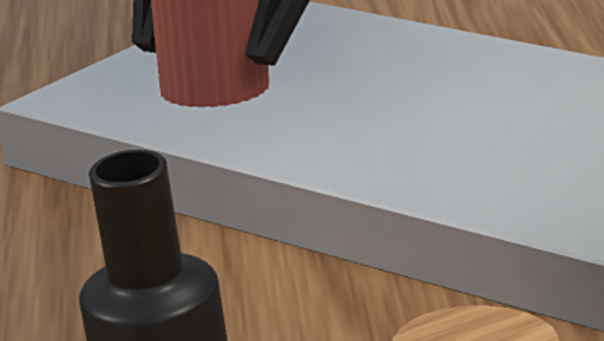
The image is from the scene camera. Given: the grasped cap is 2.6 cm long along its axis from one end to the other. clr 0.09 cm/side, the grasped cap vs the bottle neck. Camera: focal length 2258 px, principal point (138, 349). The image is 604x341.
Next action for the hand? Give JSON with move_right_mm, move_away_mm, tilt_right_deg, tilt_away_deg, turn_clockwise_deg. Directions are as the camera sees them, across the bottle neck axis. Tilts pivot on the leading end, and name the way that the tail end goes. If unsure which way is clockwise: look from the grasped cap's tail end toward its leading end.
{"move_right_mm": -15.7, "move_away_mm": -17.1, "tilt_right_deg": -3, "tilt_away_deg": -6, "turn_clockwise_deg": 0}
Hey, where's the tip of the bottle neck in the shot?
(127, 167)
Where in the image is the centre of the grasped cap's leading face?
(214, 88)
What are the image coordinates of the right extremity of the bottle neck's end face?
(166, 160)
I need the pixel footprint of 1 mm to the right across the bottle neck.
6.4
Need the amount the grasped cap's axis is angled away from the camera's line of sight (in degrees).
71 degrees
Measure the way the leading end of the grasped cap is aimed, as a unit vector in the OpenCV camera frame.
[0.09, 0.90, 0.43]
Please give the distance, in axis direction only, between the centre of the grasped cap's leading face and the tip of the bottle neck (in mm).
2.9 mm
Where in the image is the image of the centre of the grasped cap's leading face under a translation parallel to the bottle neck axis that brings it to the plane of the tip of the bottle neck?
(217, 104)
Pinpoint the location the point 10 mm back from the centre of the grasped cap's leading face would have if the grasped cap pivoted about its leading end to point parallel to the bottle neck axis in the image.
(206, 32)
